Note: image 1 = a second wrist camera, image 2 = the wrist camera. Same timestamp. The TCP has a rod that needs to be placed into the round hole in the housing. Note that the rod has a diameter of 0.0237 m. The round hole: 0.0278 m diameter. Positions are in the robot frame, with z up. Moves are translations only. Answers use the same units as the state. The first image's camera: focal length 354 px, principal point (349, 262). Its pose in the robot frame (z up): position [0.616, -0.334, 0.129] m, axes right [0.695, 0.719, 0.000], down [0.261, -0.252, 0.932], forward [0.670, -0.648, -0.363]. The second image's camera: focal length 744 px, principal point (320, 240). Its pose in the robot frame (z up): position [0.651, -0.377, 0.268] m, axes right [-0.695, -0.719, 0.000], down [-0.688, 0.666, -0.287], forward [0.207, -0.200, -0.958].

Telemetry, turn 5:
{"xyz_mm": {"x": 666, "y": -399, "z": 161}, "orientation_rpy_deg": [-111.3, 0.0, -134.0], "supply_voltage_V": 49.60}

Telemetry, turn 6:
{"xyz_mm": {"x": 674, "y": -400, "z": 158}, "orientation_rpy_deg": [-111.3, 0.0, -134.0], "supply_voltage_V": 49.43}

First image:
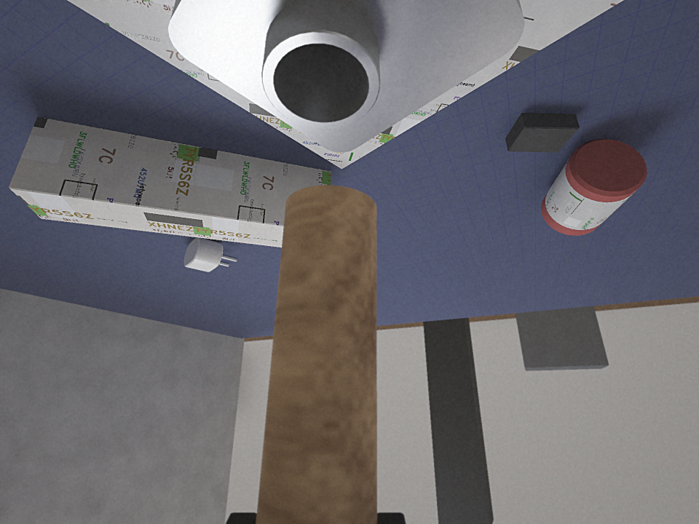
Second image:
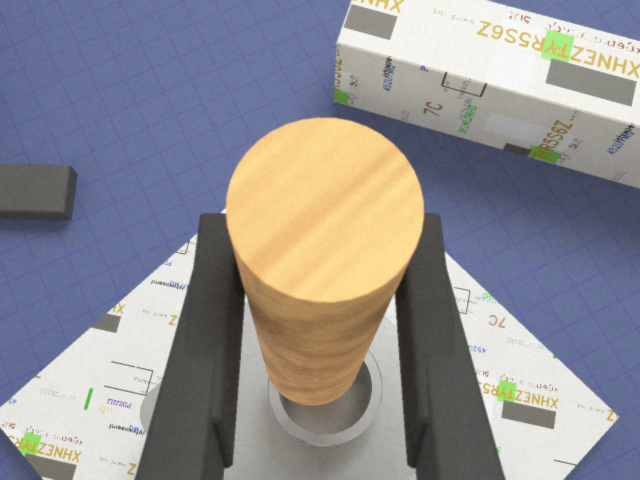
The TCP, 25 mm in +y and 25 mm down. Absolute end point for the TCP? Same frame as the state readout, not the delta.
{"x": 674, "y": -375, "z": 133}

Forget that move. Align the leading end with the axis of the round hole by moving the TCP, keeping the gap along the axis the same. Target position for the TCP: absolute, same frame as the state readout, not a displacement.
{"x": 669, "y": -400, "z": 158}
